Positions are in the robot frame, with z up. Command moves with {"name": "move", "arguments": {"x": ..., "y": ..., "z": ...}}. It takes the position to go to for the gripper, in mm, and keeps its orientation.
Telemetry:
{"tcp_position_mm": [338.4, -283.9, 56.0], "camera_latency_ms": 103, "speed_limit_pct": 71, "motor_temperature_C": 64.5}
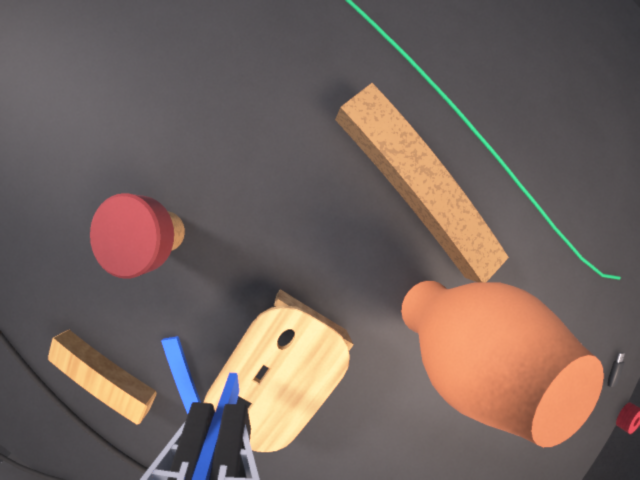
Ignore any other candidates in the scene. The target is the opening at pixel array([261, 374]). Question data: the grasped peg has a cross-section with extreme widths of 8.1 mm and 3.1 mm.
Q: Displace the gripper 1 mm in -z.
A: {"name": "move", "arguments": {"x": 338.4, "y": -283.9, "z": 55.0}}

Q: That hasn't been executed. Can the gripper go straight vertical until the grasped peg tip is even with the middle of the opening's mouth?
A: {"name": "move", "arguments": {"x": 338.4, "y": -283.9, "z": 46.2}}
